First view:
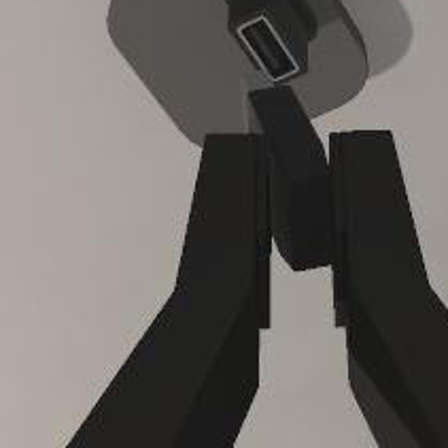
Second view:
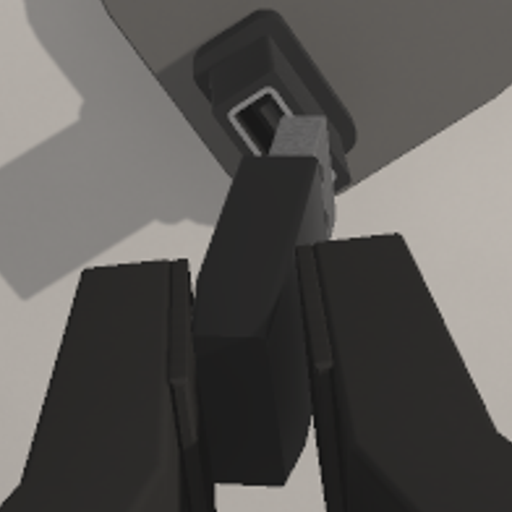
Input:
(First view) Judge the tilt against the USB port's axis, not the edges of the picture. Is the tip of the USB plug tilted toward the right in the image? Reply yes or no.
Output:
no
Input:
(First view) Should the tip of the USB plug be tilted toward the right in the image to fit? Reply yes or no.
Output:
yes
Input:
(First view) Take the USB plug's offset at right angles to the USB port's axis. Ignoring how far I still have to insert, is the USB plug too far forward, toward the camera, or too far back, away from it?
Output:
It's too far back.
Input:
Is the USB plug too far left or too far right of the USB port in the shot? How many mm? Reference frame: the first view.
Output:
Left, 2.1 mm
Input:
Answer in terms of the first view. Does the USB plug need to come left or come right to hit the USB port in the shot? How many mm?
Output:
Right, 2.1 mm
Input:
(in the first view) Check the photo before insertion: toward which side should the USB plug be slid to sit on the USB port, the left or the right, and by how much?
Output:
The right, 2.1 mm
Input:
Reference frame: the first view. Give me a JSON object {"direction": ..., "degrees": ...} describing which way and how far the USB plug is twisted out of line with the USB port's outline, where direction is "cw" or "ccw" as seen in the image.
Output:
{"direction": "cw", "degrees": 27.8}
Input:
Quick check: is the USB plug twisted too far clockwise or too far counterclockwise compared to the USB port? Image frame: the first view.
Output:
clockwise
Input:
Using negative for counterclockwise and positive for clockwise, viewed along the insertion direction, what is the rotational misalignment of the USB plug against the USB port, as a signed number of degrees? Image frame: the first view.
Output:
+27.8°
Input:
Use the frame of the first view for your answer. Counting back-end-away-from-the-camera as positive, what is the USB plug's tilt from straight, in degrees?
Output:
-9.1 degrees
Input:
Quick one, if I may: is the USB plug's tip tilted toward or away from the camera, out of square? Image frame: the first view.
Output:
Away
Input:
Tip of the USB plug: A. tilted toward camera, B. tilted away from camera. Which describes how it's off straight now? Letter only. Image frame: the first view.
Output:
B
